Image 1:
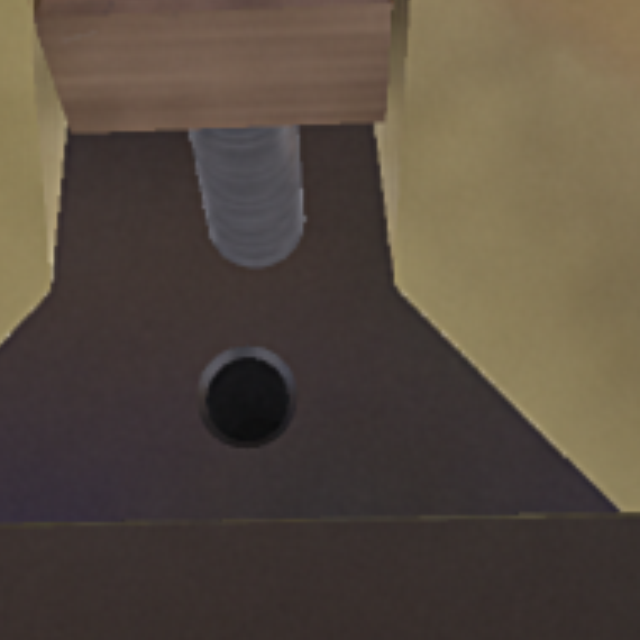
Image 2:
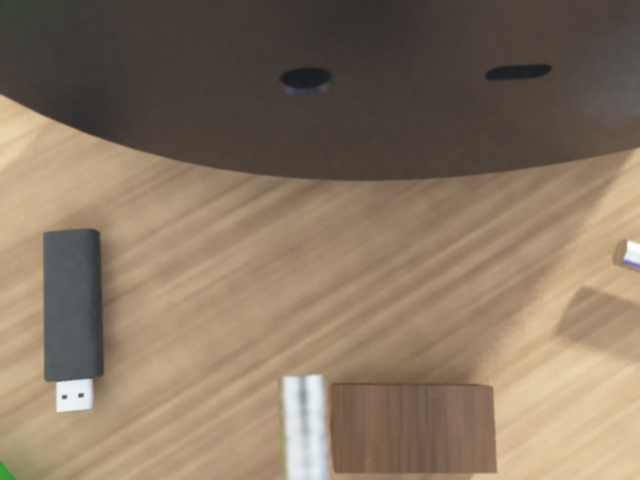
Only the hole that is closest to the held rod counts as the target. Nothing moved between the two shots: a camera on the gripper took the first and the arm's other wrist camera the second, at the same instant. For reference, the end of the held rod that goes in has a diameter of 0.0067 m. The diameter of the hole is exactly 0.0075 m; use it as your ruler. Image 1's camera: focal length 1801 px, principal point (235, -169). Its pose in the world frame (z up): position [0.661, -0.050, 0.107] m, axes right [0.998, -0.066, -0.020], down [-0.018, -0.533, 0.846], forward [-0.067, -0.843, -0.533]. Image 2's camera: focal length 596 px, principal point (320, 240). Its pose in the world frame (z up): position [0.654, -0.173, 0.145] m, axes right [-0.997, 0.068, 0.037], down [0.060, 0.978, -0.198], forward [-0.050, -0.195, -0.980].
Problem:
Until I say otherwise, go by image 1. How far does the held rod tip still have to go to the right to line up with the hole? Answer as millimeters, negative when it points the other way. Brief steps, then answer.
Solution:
Leading end at (256, 220), hole at (246, 396)
Gap along the axis ≈ 41.8 mm
Pushed straight in, it lands at (282, 384)
Its miss has a component of 37.3 px to the right
Scale that way ≈ 11.2 px/mm
Offset = 37.3 / 11.2 = 3.3 mm
Answer: -3.3

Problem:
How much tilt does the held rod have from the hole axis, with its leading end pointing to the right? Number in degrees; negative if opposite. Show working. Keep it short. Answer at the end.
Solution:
Leading end at (256, 220)
30 mm back along its center line: (232, 35)
If it were straight, that would be at (225, 32)
The difference has a component of 6.1 px to the right
At about 17.93 px/mm, that's 6.1 / 17.93 = 0.3 mm
Its back end leans asin(0.3 / 30) = 1° that way, so its leading end points to the left
Answer: -1

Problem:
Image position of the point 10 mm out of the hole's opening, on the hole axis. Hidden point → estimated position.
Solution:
(239, 364)

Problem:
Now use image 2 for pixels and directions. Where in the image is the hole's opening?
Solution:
(306, 82)

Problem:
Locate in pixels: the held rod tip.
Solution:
(302, 375)

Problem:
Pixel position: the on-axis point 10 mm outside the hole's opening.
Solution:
(310, 147)

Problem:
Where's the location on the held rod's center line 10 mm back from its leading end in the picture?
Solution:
(306, 454)

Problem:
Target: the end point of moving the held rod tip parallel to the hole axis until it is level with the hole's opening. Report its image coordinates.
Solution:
(284, 86)

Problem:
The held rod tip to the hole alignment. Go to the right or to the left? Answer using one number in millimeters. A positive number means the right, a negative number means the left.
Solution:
+3.2

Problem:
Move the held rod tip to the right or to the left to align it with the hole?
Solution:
right

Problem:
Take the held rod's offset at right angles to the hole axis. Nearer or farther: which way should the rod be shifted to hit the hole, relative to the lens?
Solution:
Nearer
